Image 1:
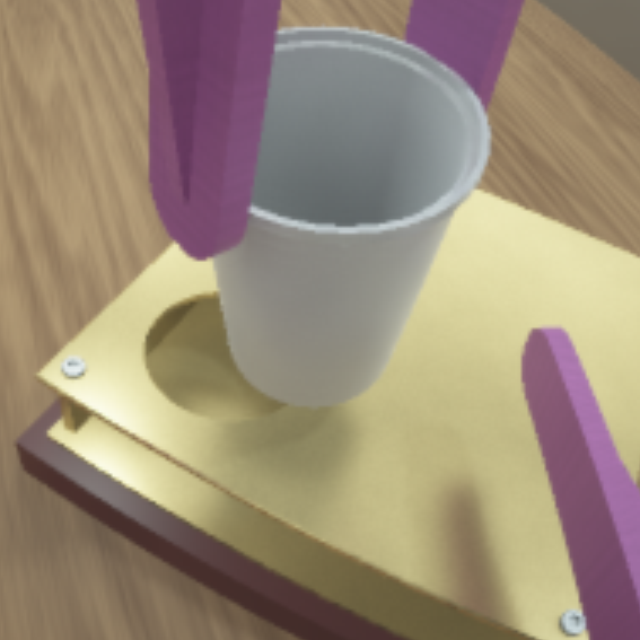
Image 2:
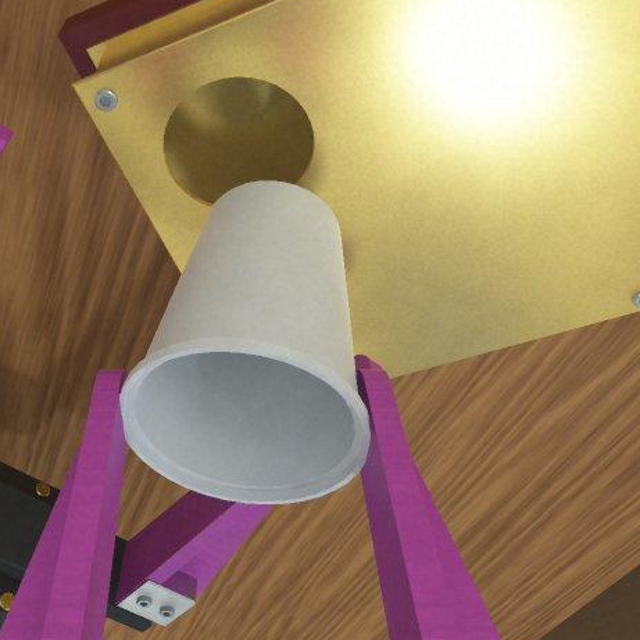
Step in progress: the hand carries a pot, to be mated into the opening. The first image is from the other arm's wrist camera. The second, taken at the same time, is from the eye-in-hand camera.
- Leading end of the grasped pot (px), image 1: [311, 334]
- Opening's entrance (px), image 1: [228, 351]
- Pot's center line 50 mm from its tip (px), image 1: [333, 125]
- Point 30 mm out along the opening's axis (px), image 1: [239, 241]
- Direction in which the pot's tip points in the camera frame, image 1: [0.02, 0.68, 0.73]
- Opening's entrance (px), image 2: [238, 148]
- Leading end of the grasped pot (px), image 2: [271, 237]
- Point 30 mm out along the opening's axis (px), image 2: [241, 224]
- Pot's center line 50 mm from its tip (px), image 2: [242, 423]
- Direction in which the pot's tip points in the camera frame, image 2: [0.15, -0.63, 0.76]
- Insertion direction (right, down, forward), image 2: [0.00, -0.60, 0.80]
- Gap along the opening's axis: 14.4 mm
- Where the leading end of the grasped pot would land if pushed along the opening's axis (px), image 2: [268, 201]
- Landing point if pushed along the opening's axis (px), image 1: [300, 382]

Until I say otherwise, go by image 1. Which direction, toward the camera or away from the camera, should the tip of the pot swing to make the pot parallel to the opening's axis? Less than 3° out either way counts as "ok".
Toward

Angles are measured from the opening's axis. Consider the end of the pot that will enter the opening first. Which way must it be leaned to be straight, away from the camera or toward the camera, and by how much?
Toward the camera, 8°

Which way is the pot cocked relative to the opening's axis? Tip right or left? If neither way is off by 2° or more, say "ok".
Right

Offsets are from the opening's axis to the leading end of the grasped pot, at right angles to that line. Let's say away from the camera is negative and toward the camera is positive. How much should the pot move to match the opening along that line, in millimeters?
-5.0 mm

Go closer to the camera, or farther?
Farther.
